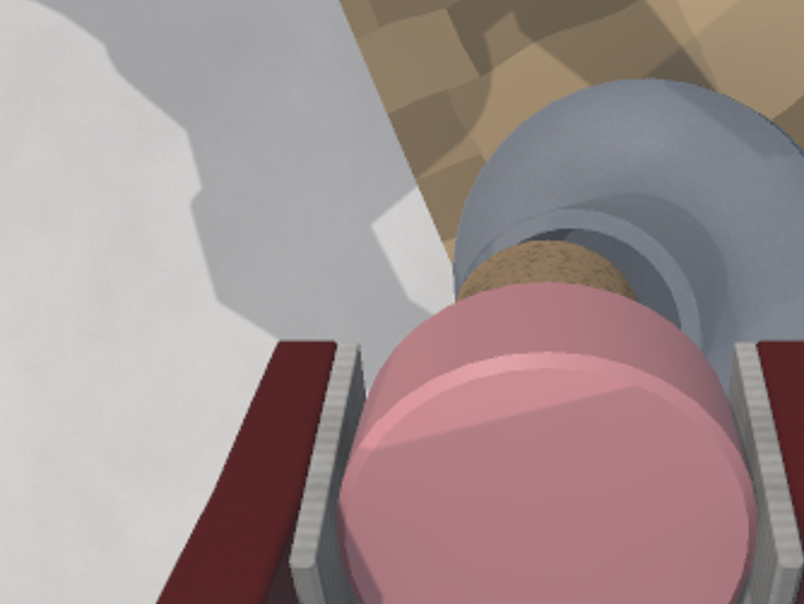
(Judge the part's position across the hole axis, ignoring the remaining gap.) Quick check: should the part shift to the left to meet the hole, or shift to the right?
It should shift to the right.
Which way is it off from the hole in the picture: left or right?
Left
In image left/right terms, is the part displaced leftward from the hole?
Yes
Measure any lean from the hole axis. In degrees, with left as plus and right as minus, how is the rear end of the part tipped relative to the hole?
-13°
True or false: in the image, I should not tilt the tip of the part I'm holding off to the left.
True
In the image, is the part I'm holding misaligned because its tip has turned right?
No
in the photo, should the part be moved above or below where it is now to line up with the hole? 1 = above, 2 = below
2
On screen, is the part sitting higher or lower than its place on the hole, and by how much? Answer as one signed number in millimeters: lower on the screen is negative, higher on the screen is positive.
+2 mm
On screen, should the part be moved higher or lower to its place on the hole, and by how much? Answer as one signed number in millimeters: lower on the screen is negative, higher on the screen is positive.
-2 mm
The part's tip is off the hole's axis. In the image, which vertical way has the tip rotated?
Up
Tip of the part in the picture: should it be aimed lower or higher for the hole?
lower
